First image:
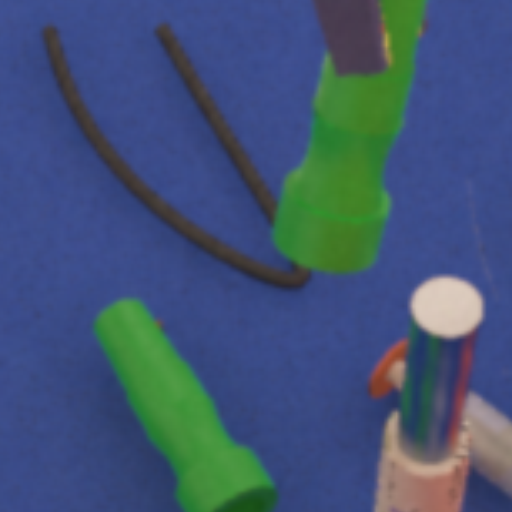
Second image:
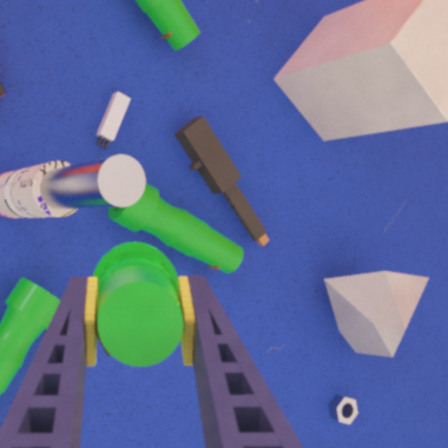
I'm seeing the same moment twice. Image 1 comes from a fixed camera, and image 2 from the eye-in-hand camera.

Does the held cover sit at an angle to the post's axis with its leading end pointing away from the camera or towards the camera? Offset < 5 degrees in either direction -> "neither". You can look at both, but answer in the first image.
Towards
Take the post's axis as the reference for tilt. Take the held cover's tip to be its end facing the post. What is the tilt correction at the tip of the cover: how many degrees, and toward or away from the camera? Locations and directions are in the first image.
24° away from the camera
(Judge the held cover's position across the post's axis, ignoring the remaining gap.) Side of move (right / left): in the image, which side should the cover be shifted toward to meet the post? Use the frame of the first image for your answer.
Right
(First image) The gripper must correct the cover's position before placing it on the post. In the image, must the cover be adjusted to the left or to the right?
To the right
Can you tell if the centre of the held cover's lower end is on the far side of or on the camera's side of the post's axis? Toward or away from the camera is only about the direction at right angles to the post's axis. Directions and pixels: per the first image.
Far side
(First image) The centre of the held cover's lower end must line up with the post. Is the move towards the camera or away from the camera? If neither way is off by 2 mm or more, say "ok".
Towards
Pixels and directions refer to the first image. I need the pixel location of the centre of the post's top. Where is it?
(447, 306)
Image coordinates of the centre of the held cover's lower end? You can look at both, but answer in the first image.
(324, 245)
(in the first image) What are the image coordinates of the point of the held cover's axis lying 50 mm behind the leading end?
(368, 69)
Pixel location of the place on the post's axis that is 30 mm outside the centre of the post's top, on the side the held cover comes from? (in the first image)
(458, 235)
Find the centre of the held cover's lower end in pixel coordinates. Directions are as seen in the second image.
(134, 282)
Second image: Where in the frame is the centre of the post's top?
(122, 180)
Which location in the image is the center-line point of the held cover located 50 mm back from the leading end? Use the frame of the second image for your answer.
(137, 303)
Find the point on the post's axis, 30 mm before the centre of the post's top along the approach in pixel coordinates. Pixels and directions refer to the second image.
(164, 175)
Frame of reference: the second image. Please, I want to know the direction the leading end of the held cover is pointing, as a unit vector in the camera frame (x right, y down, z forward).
[0.02, 0.00, 1.00]
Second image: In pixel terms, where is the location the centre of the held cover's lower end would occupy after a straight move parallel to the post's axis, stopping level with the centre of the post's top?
(125, 281)
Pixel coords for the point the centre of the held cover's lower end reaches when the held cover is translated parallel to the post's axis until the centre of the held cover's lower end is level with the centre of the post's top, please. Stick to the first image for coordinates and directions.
(323, 260)
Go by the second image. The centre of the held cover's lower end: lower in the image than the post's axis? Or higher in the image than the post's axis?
Lower
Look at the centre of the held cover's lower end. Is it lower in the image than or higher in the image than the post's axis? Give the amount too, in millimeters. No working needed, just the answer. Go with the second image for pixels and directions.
Lower, 33.7 mm
